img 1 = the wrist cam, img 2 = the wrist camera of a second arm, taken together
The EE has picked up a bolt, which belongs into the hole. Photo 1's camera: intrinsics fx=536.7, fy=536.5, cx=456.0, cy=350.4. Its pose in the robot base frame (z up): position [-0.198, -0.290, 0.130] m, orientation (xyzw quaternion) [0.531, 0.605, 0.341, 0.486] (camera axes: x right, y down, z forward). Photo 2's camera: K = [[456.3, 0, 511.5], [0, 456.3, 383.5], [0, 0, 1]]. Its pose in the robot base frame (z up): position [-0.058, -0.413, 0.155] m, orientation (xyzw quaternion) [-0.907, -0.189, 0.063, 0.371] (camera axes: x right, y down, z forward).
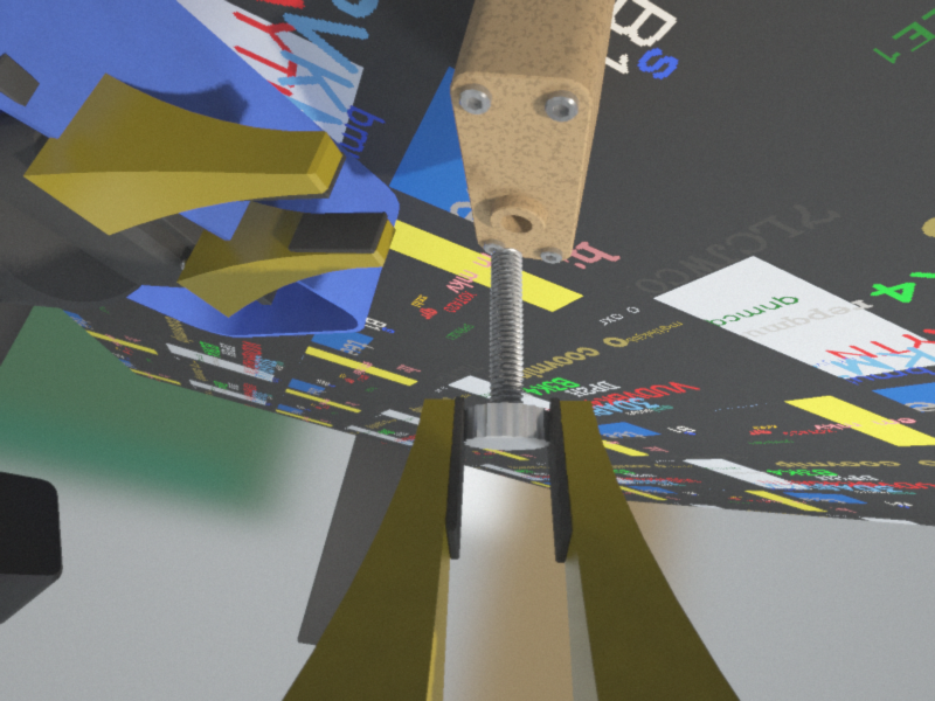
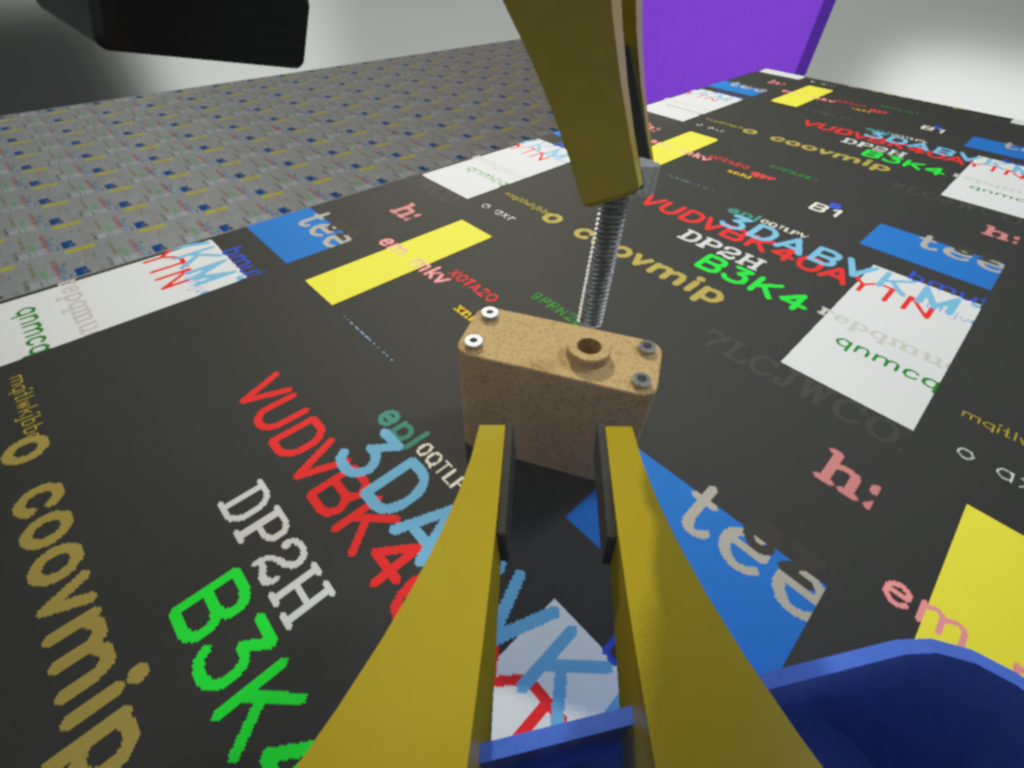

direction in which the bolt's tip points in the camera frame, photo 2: [-0.09, 0.82, 0.57]
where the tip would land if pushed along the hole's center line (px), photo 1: [513, 221]
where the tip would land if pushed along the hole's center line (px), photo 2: [585, 346]
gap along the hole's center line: 9.8 mm
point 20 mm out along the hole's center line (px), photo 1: [500, 294]
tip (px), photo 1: [506, 255]
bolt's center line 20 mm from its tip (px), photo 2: [602, 261]

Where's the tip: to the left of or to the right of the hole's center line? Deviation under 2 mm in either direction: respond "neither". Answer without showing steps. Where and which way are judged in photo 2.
neither

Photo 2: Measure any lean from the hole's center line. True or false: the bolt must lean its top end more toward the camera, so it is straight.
True
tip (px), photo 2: [589, 322]
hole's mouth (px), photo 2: [589, 346]
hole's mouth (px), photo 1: [516, 224]
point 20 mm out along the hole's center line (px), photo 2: [599, 295]

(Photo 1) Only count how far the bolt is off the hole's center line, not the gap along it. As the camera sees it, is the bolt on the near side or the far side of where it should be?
the near side
